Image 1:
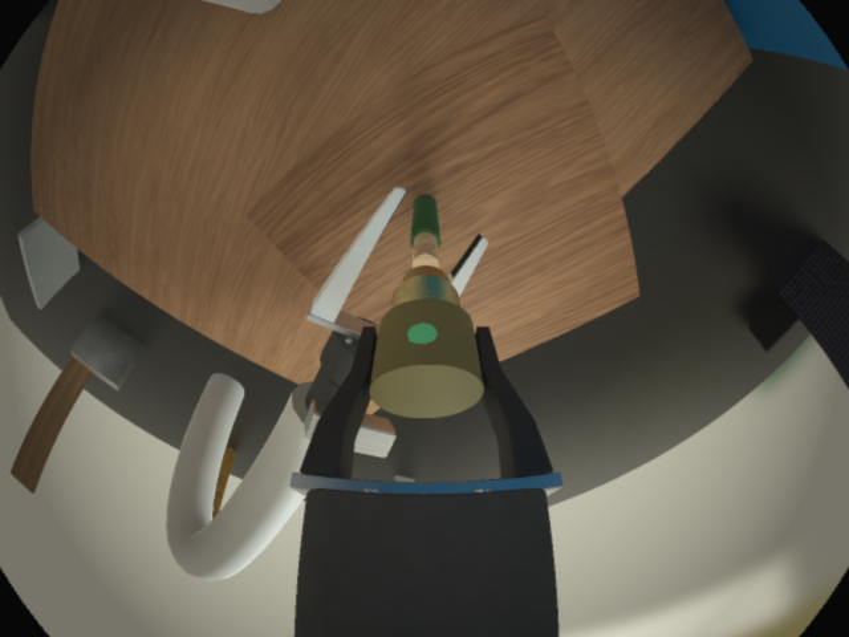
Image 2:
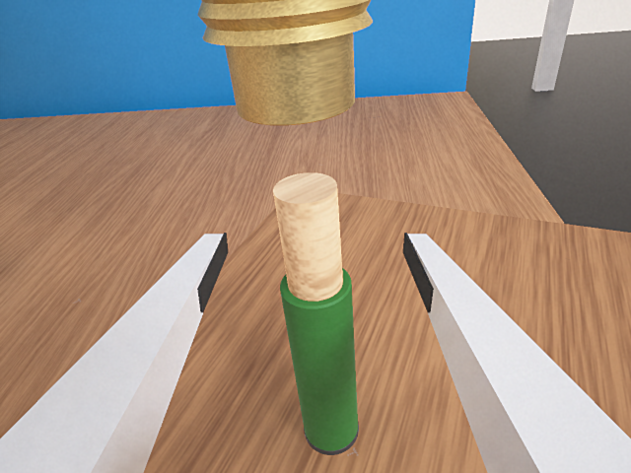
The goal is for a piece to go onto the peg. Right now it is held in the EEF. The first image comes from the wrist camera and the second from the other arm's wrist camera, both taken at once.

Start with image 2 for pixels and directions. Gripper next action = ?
It's lined up and straight, so slide it straight on.
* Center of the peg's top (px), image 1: (425, 266)
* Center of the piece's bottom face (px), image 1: (425, 285)
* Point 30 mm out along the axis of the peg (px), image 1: (425, 293)
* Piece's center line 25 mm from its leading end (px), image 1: (425, 313)
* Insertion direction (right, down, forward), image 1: [0.00, -0.65, 0.76]
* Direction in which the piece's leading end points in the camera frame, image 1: [0.00, -0.65, 0.76]
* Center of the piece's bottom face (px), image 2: (296, 104)
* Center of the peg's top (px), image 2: (305, 187)
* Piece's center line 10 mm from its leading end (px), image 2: (291, 60)
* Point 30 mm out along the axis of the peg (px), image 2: (292, 69)
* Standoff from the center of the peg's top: 22.0 mm
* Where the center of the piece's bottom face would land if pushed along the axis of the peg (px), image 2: (305, 187)
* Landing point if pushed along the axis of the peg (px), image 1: (425, 266)
